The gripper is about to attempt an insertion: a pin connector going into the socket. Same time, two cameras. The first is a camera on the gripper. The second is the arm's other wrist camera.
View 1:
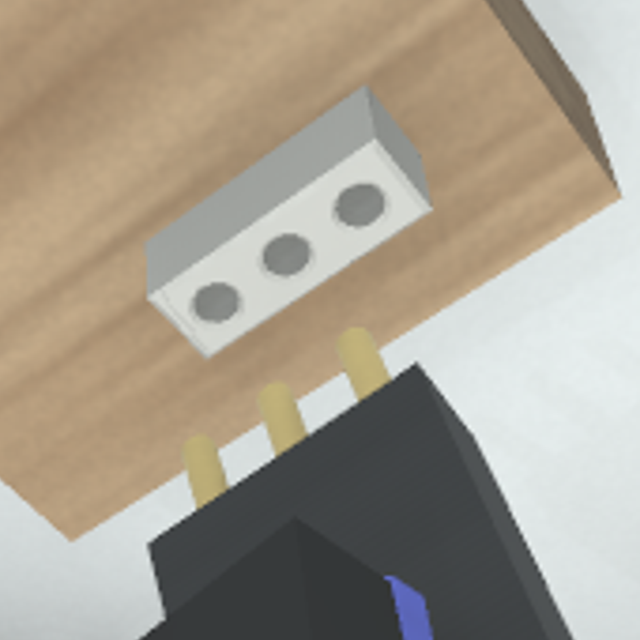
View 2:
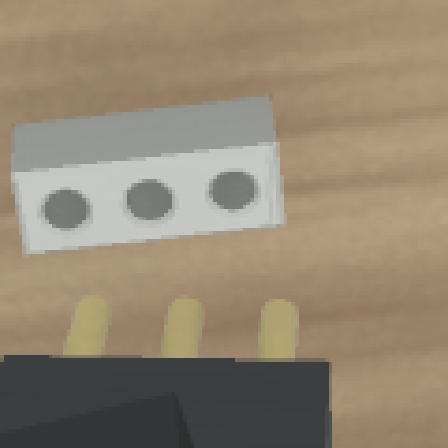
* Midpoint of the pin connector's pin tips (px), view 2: (186, 312)
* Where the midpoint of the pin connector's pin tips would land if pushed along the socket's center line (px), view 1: (262, 275)
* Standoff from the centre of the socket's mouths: 11.6 mm
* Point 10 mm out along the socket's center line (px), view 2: (153, 298)
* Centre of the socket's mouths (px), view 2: (149, 203)
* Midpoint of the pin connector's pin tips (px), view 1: (275, 397)
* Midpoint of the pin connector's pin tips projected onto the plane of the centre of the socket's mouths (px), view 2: (178, 200)
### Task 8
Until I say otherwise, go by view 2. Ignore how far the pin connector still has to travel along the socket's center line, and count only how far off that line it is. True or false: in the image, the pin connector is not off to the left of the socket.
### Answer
True
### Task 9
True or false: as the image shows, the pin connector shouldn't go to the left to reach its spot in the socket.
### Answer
False
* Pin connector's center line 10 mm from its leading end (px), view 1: (315, 509)
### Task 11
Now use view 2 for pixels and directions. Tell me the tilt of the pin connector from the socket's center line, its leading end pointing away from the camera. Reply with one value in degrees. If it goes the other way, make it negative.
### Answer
2
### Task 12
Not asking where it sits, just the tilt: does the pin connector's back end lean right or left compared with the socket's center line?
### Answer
Left
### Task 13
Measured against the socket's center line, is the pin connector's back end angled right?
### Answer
No
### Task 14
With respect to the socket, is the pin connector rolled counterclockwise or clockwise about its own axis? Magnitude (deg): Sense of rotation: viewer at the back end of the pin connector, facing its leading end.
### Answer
Clockwise, 3°
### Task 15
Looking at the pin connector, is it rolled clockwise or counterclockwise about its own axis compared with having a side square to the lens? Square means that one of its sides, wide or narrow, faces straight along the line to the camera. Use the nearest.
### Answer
Counterclockwise
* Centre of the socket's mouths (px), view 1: (287, 258)
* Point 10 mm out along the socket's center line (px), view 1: (299, 363)
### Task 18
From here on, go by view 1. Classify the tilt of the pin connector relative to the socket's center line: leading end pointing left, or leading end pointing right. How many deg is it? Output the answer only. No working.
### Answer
Left, 8°
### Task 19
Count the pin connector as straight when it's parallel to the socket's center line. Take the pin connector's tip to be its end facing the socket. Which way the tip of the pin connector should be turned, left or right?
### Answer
It should be turned to the right.
